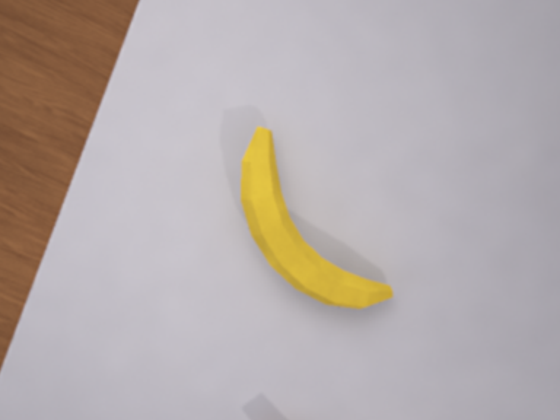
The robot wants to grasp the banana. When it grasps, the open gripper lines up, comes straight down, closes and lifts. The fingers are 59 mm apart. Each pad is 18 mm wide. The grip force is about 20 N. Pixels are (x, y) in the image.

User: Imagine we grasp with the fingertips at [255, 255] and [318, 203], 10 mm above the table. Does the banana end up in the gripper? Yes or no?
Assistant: Yes
